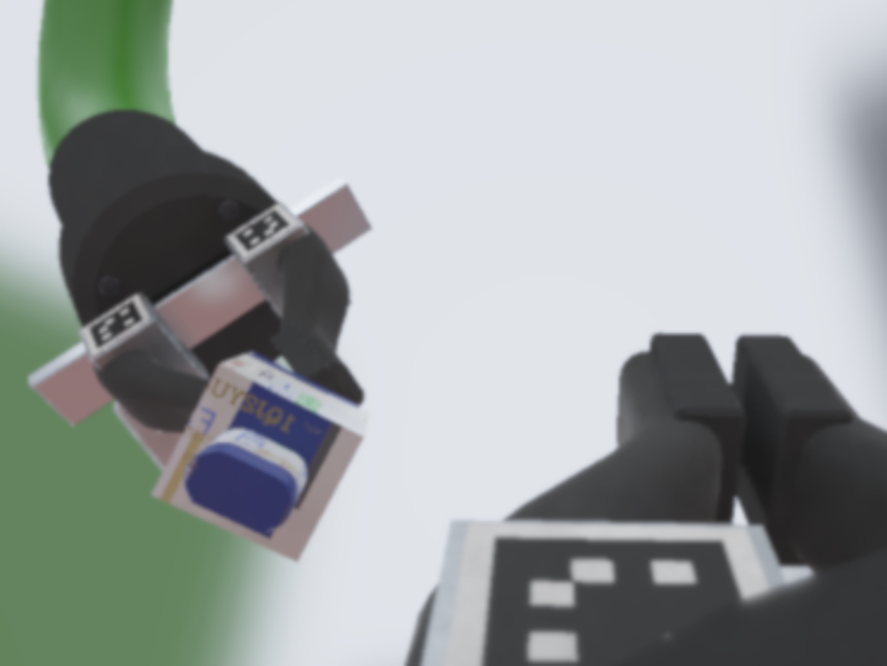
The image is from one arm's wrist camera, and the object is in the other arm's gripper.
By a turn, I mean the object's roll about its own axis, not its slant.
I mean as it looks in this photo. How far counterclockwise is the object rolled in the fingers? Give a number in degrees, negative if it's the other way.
27
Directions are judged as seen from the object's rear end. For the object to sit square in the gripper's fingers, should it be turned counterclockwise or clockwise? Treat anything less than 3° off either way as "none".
Counterclockwise
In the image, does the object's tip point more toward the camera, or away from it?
Toward
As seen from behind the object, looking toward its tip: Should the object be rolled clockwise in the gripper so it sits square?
No
